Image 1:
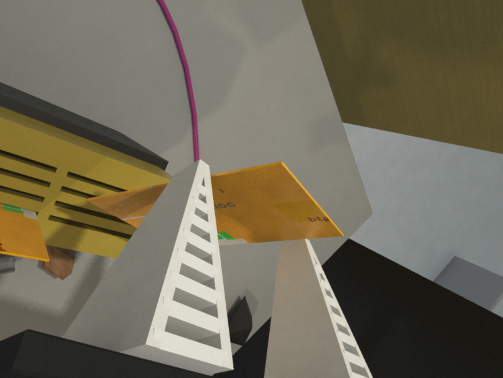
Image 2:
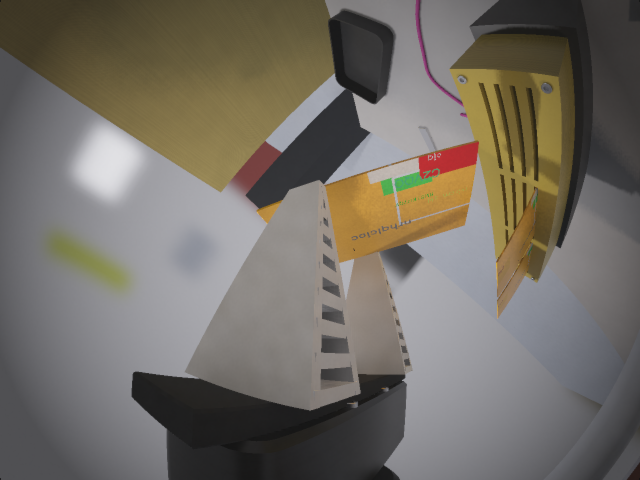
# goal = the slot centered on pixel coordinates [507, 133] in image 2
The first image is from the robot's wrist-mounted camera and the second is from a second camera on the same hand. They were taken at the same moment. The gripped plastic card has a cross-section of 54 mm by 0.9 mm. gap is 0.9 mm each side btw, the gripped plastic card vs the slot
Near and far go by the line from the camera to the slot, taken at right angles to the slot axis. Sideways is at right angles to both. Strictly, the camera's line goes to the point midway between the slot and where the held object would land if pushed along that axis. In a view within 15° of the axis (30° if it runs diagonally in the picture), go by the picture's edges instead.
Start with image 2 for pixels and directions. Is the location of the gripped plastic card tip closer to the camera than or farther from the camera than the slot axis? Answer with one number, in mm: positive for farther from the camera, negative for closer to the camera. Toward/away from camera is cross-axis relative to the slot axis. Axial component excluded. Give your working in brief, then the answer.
Image 2: tip at [471, 190], slot at [507, 133]
Image 1: tip at [135, 226], slot at [115, 204]
Let g be the gap along the axis, d the offset away from image 2's camera, and s the offset to the right in image 2
s ≈ -0.7 mm
In image 2 it looks 29.8 mm out along the axis: 0.71 g + 0.71 d = 29.8
In image 1 it looks 13.3 mm out along the axis: 0.41 g - 0.91 d + 0.03 s = 13.3
Solving: g = 39.0 mm, d = 2.9 mm
Final answer: 2.9
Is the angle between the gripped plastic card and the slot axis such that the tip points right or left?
right
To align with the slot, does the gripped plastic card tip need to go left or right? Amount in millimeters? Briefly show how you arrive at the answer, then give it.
Tip at [471, 190], slot at [507, 133]
Gap along the axis ≈ 39.3 mm
Pushed straight in, it lands at [504, 135]
Its miss has a component of 1.3 px left
Scale that way ≈ 1.99 px/mm
Offset = 1.3 / 1.99 = 0.7 mm
Final answer: 0.7 mm right
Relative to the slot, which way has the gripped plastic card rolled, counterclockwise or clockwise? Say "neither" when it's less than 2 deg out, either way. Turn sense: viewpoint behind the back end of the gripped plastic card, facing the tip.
clockwise
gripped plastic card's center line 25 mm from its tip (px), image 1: [178, 221]
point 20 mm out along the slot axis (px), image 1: [126, 217]
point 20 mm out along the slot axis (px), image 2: [492, 158]
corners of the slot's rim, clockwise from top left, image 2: [493, 83], [498, 84], [514, 173], [510, 171]
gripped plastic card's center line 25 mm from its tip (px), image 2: [420, 205]
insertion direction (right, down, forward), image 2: [0.65, -0.76, -0.01]
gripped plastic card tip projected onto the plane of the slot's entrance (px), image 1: [112, 199]
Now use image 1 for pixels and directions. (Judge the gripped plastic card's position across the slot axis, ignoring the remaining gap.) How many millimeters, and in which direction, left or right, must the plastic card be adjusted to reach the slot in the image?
0.9 mm, right
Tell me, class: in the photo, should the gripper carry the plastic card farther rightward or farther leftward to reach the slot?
It should carry it farther rightward.
